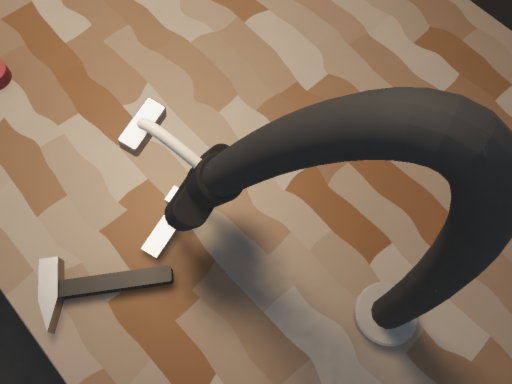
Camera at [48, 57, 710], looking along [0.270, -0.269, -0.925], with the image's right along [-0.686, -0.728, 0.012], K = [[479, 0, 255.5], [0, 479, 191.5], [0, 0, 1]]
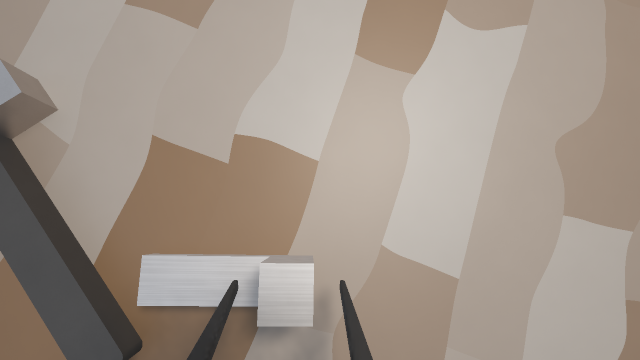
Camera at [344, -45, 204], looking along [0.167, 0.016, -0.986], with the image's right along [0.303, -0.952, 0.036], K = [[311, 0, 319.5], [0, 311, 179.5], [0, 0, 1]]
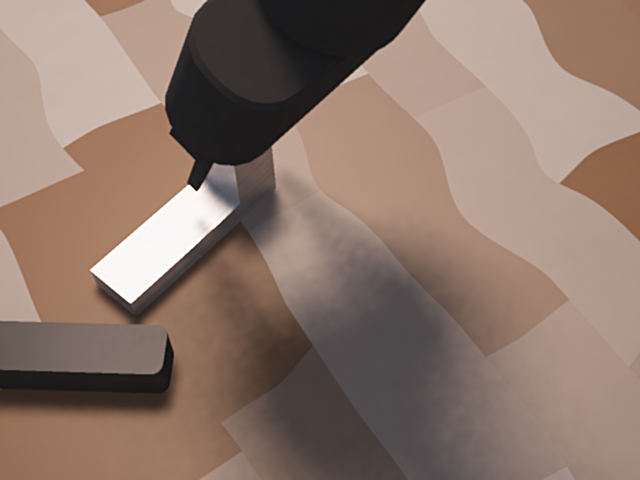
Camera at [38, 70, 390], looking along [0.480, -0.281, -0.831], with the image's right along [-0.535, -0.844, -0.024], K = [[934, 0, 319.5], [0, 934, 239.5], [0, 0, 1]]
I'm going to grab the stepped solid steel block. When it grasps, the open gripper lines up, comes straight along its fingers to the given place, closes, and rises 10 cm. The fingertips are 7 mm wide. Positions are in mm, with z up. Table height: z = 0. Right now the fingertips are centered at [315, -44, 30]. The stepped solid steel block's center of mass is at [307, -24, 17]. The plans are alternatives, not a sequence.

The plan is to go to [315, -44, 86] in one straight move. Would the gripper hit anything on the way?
No

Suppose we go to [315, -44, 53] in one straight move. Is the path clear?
Yes

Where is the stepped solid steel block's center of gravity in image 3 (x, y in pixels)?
[207, 194]

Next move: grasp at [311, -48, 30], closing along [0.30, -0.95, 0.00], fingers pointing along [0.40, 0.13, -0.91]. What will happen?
It's held firmly, and lifts cleanly.

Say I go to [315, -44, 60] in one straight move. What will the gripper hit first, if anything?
Nothing

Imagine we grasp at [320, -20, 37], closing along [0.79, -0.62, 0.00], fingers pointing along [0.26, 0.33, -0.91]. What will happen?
A finger catches its edge, and pushes it aside.

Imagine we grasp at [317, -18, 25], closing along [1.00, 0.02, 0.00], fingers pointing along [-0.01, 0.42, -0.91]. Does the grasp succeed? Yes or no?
No

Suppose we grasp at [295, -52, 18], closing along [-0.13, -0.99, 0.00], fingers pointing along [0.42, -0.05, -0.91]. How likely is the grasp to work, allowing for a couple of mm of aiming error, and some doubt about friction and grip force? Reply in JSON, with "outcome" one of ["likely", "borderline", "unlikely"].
{"outcome": "unlikely"}
